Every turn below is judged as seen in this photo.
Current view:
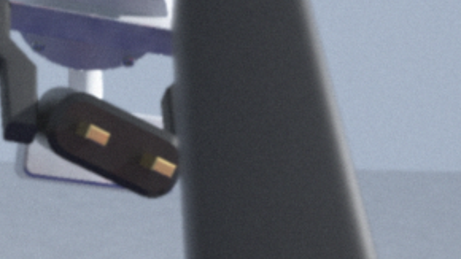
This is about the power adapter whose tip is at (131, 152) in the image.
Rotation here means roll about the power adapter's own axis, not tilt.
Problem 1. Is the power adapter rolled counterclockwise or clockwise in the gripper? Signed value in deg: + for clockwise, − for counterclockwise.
17.1

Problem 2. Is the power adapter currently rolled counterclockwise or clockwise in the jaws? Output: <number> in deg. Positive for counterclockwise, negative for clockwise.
-17.1

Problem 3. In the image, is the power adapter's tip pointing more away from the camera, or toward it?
Toward
